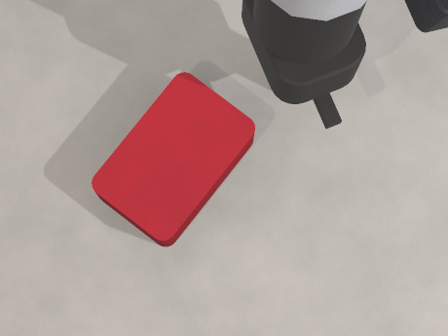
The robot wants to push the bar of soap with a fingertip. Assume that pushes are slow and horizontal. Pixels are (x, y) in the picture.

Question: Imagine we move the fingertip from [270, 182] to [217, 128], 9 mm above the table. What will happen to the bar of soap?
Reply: It slides, and turns counterclockwise by about 30° (seen from above).
